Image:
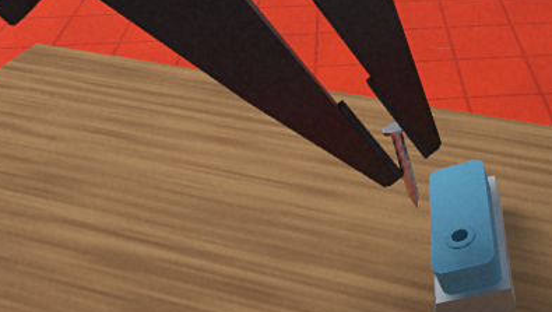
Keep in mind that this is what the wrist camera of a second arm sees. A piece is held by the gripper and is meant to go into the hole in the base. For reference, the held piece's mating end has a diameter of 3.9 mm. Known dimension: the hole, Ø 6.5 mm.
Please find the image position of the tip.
(417, 207)
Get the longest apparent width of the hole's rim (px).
17 px
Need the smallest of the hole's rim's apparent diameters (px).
12 px
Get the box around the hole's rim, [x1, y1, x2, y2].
[451, 229, 468, 241]
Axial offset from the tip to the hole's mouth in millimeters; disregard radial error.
21.2 mm
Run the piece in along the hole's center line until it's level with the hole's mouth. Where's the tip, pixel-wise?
(434, 247)
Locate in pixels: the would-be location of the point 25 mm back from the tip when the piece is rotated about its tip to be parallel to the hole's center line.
(392, 151)
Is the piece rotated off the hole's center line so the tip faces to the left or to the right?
Left
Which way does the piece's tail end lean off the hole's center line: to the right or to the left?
Right
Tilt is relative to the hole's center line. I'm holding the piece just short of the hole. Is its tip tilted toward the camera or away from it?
Toward the camera.
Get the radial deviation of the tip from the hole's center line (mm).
10.4 mm
